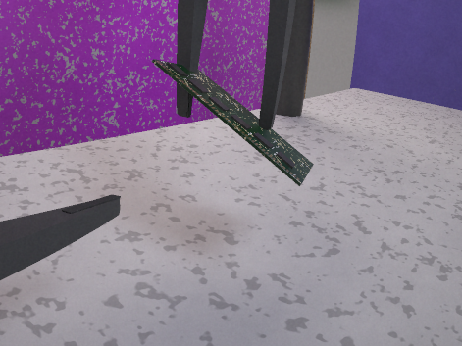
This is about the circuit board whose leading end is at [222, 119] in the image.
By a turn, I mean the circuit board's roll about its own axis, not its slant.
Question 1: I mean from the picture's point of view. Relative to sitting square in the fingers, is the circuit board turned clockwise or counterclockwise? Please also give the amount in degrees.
clockwise, 30 degrees
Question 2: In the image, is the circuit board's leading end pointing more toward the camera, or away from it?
toward
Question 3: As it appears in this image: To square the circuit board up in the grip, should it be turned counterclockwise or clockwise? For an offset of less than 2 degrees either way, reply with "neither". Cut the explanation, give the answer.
counterclockwise
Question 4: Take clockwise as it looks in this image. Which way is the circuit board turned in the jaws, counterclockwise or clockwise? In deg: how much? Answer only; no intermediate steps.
clockwise, 30 degrees
